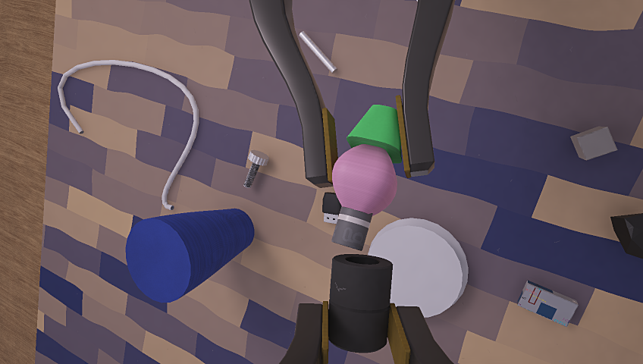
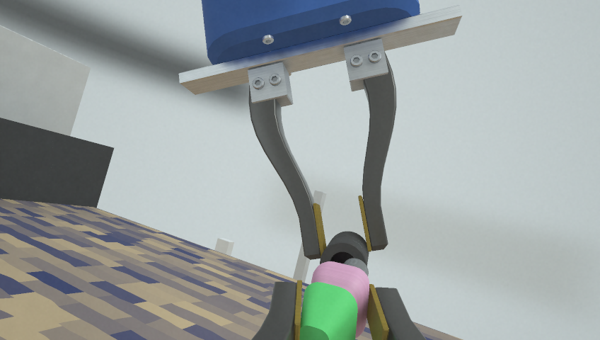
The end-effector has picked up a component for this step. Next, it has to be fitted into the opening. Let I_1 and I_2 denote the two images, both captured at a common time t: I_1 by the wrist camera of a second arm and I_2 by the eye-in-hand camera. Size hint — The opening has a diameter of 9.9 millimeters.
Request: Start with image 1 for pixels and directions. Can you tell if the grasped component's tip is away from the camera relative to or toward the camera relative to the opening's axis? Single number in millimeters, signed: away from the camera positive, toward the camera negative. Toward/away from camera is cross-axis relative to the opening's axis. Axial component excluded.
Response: 1
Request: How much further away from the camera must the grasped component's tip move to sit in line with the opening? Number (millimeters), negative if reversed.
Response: -1
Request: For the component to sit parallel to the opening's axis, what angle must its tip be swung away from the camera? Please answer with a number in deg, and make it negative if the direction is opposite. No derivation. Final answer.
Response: 11
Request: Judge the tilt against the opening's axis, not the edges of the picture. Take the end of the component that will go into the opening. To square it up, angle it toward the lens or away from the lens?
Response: Away from the lens
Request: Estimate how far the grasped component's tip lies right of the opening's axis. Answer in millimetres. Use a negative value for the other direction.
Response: -5
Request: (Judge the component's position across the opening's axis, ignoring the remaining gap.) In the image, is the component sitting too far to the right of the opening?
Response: No
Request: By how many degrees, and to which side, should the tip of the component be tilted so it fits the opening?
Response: 12° to the right
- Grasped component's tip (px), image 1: x=346, y=246
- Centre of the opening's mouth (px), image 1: x=362, y=260
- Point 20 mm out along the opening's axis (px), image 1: x=367, y=192
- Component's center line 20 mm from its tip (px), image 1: x=365, y=183
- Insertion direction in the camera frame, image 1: [-0.07, 1.00, 0.02]
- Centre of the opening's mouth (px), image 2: x=342, y=265
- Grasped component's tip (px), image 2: x=355, y=269
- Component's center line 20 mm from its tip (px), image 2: x=339, y=298
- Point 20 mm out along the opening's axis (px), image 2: x=336, y=281
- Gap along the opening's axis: 3 mm
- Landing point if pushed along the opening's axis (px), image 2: x=356, y=267
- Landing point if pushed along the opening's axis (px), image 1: x=345, y=257
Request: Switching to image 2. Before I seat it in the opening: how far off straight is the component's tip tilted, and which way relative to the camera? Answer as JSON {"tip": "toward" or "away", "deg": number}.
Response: {"tip": "toward", "deg": 15}
